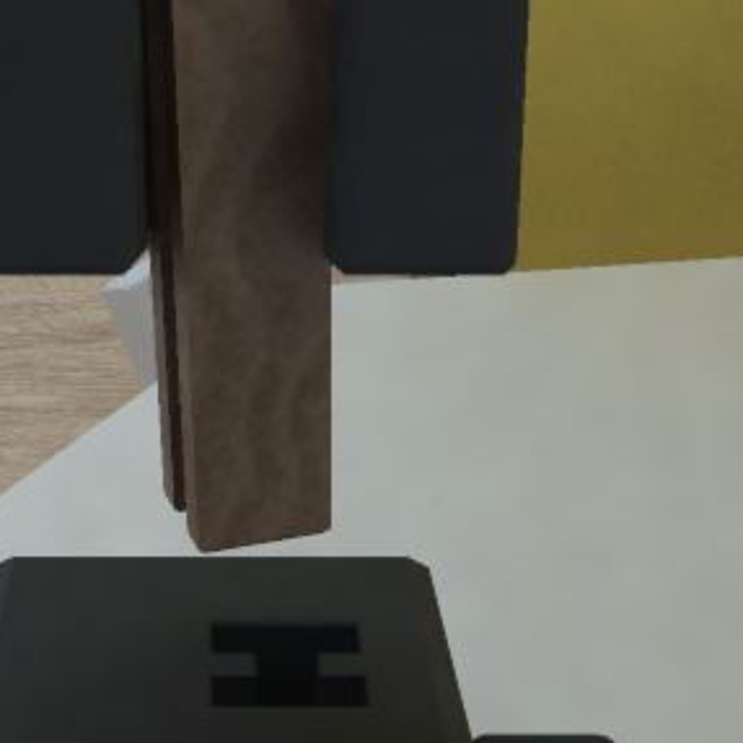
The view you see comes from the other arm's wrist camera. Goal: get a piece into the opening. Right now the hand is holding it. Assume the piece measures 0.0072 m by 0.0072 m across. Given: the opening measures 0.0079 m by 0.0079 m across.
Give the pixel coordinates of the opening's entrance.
(287, 661)
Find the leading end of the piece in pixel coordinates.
(245, 516)
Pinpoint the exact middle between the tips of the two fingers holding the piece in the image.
(231, 262)
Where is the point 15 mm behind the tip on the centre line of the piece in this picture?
(237, 243)
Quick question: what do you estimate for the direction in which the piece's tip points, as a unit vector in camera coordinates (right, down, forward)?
[0.04, 0.87, 0.49]
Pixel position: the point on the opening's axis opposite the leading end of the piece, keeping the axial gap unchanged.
(290, 567)
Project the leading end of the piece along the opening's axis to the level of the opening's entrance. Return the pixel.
(244, 607)
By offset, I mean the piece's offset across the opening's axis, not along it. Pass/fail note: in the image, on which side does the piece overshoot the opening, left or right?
Left
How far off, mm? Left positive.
2.4 mm
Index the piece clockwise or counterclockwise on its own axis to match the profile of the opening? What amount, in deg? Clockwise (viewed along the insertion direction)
16° clockwise
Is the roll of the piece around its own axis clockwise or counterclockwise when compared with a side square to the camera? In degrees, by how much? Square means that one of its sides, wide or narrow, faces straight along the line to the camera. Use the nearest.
16° counterclockwise
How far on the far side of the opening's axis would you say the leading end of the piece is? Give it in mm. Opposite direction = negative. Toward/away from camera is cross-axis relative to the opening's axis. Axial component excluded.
5.4
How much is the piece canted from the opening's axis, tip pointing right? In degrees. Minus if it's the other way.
2
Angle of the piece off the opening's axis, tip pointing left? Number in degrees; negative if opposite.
-2
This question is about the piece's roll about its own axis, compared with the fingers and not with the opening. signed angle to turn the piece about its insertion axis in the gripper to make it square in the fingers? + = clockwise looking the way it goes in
+16°
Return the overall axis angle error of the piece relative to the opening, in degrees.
2
